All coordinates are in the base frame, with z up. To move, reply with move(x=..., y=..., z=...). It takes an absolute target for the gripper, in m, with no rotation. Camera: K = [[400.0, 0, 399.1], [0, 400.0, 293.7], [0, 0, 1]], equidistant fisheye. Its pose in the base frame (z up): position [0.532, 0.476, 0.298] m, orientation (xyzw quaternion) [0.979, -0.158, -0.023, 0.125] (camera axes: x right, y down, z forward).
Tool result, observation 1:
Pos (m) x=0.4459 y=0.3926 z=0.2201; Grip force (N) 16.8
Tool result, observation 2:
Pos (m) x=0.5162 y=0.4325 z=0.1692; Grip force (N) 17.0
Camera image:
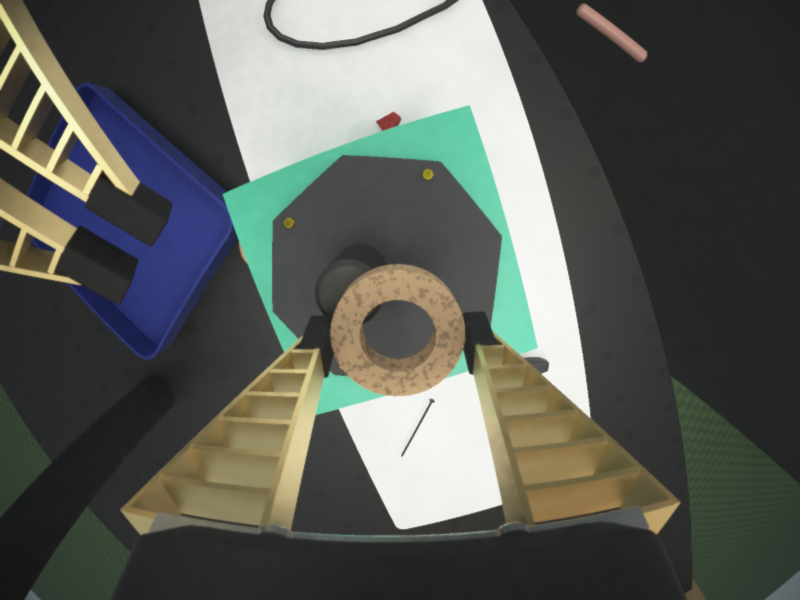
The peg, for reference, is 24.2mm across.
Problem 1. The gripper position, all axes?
x=0.5162 y=0.4325 z=0.1692
